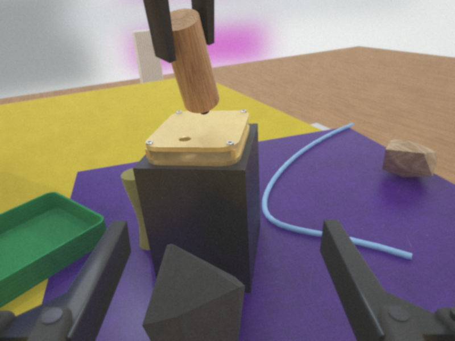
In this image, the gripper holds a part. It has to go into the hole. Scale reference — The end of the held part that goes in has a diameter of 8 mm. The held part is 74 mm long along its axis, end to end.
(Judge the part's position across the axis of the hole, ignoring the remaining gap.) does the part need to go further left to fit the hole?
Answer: yes
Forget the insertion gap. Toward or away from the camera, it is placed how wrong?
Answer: Too far away from the camera
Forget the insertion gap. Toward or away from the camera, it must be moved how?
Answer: Toward the camera
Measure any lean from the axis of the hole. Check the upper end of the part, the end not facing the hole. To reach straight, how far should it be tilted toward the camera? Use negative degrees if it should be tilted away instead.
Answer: -24°
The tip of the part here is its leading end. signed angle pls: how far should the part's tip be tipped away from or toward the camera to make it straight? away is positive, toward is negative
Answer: -24°
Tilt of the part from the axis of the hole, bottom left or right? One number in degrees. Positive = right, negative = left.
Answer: +9
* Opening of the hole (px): (184, 138)
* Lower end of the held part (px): (204, 111)
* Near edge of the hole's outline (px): (184, 140)
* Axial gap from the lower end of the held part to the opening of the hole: 12.4 mm
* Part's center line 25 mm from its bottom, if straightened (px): (201, 78)
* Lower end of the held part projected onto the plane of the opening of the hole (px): (206, 126)
